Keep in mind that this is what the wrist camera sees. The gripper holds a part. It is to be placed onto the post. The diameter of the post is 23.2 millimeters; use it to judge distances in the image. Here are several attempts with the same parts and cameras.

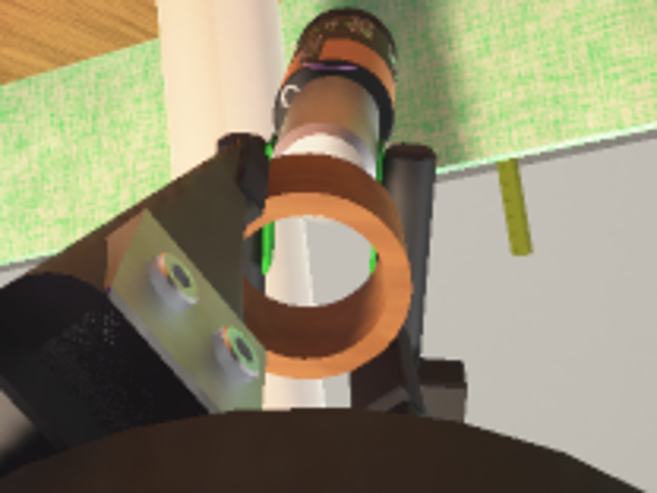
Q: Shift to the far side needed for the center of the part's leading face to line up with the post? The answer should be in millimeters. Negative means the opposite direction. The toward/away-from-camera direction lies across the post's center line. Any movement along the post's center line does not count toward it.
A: -2
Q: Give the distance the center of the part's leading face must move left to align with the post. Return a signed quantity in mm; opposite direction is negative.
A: 0

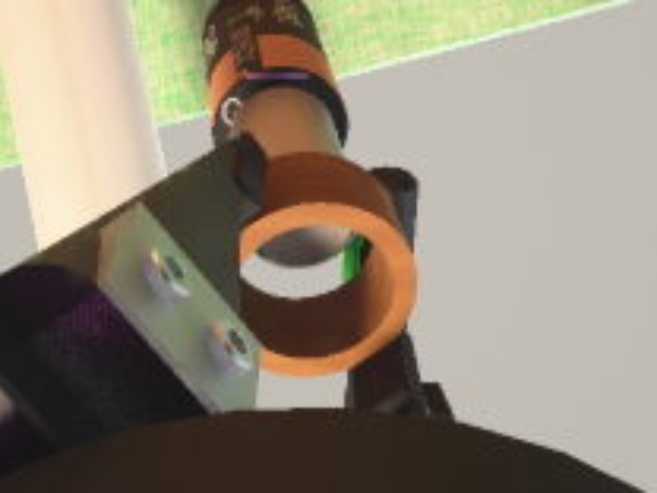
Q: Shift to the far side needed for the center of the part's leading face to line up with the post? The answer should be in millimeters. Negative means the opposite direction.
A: -3
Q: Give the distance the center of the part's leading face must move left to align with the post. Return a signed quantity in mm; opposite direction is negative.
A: -1
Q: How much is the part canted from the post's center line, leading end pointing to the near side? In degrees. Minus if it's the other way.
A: 0.0

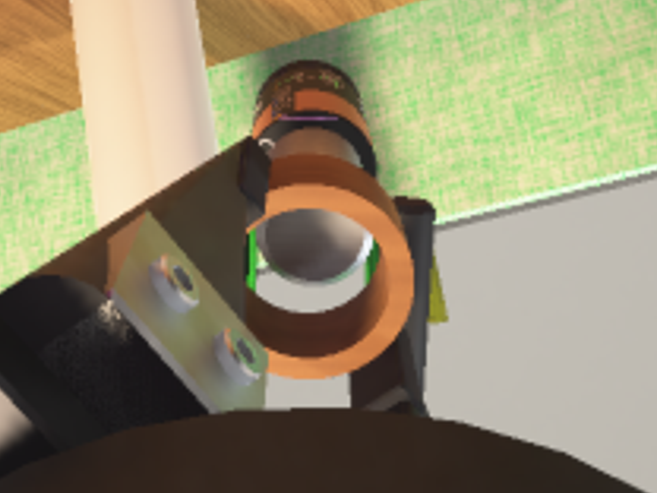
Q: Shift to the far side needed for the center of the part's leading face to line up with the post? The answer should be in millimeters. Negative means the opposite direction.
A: -1
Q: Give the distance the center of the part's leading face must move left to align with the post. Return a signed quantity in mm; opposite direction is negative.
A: -2
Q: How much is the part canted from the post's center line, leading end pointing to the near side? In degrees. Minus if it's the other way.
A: 0.0

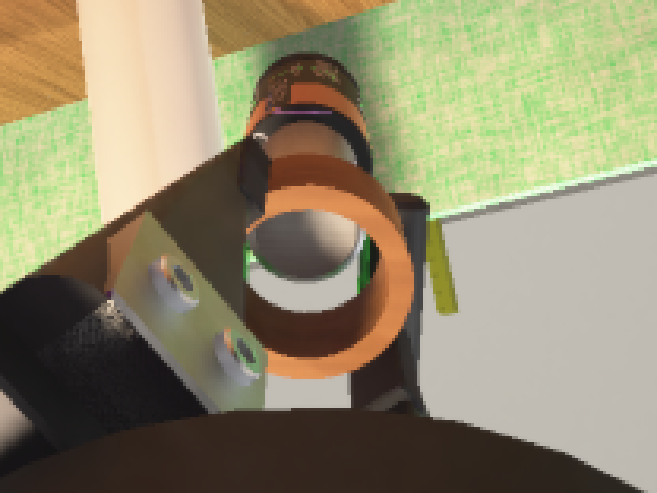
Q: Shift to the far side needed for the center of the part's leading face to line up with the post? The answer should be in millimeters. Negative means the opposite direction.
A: -2
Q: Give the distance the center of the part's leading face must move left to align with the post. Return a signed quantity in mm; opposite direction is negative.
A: 0
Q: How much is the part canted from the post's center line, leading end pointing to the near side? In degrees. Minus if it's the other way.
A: 0.0
